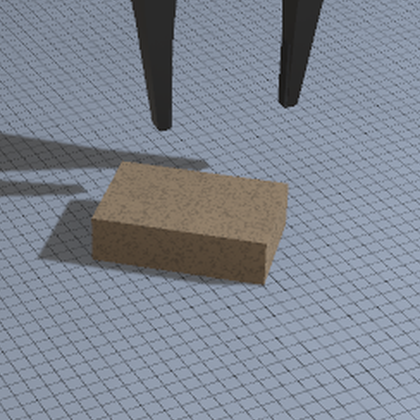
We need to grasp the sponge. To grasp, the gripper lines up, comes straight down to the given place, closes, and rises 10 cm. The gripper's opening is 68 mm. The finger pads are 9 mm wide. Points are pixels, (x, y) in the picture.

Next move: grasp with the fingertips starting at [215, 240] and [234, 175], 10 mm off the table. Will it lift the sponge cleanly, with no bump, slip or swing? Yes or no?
No
